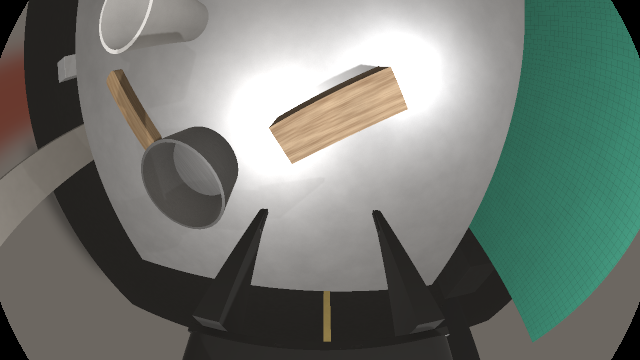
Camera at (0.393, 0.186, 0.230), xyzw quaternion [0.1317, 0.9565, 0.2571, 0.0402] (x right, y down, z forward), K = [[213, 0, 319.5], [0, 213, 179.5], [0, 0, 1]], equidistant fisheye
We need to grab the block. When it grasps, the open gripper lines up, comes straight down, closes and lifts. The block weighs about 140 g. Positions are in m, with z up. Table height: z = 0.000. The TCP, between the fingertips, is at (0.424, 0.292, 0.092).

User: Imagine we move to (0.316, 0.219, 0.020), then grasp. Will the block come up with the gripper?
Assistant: No

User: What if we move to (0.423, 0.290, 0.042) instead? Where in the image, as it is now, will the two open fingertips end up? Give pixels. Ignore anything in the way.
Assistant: (278, 178) and (363, 179)

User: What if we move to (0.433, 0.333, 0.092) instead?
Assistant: (277, 244) and (368, 244)

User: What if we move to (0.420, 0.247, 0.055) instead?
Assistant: (262, 145) and (360, 146)

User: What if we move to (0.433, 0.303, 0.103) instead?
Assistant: (262, 230) and (366, 231)
